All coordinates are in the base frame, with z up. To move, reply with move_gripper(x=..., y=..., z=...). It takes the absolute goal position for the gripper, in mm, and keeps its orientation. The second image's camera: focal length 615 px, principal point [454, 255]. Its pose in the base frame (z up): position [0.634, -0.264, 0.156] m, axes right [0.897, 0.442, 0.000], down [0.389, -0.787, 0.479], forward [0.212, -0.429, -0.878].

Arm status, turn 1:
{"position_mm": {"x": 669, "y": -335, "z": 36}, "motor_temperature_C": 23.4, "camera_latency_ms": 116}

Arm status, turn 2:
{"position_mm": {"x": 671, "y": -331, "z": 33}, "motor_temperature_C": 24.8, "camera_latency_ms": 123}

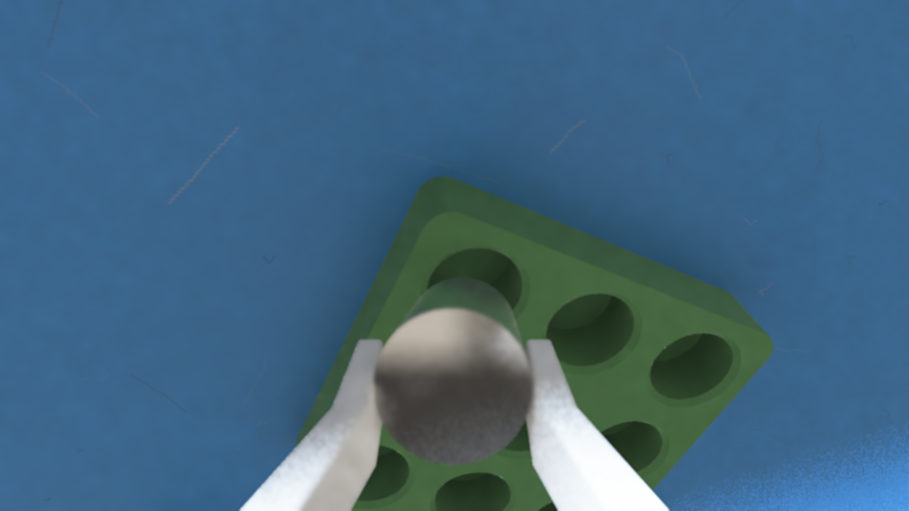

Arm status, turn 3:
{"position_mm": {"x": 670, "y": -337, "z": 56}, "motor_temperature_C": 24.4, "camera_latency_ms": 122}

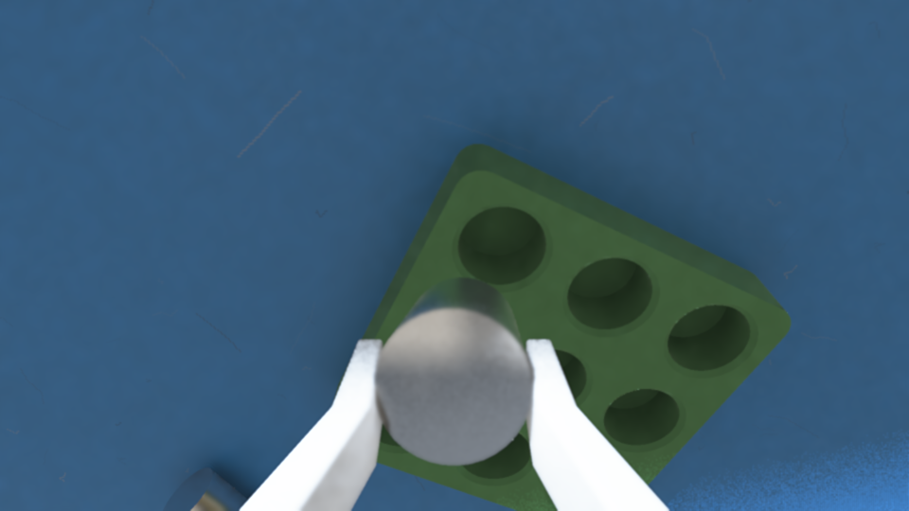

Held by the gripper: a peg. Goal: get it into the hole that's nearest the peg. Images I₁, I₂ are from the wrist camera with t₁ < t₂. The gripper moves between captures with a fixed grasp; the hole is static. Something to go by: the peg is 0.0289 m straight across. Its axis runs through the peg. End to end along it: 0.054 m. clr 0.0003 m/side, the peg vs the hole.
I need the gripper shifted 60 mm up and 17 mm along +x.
move_gripper(x=687, y=-337, z=116)
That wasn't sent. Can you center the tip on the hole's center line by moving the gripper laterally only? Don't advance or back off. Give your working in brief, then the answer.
Now at {"x": 670, "y": -337, "z": 56}
Move by {"x": 12, "y": 7, "z": 0}
x: 670 + 12 = 682
y: -337 + 7 = -330
z: 56 + 0 = 56
So: move_gripper(x=682, y=-330, z=56)
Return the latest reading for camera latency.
122 ms
